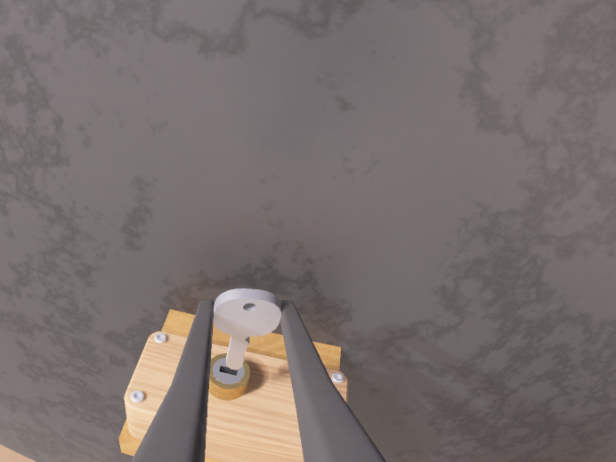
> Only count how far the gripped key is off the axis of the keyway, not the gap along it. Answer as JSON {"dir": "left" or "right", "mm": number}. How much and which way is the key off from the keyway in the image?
{"dir": "right", "mm": 1.8}
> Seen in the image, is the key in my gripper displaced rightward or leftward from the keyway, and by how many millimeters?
Rightward, 1.8 mm
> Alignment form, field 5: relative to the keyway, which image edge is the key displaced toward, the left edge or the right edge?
Right edge
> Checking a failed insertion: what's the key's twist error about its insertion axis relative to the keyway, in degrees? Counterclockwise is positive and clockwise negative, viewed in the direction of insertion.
12°
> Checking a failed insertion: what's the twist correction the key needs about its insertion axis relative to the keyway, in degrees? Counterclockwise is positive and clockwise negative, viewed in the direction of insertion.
-12°
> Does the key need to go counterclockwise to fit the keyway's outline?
No
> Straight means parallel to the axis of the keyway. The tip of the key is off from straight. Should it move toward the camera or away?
toward
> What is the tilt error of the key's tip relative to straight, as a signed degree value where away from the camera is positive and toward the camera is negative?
+7°
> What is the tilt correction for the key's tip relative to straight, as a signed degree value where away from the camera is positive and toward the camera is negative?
-7°
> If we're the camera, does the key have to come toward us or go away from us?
away from us
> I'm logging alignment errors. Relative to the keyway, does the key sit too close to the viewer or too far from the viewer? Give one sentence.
It sits too close to the viewer.
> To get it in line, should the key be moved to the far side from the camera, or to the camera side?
To the far side from the camera, 5.6 mm.
